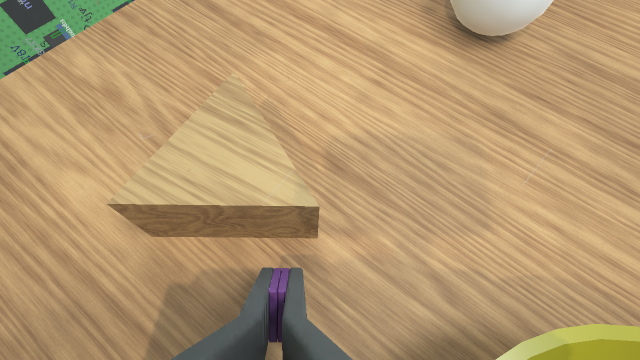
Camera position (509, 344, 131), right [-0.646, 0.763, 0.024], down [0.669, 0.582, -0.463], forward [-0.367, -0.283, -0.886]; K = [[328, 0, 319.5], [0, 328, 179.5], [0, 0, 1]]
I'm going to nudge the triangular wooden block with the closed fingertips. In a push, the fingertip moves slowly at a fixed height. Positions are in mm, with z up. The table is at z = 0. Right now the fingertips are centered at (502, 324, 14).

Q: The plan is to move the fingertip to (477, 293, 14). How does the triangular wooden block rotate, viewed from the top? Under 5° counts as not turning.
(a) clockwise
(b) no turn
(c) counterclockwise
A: c

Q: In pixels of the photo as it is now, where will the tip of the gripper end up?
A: (267, 188)

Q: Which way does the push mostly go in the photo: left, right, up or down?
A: up

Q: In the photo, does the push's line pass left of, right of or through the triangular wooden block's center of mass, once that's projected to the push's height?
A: Right of it
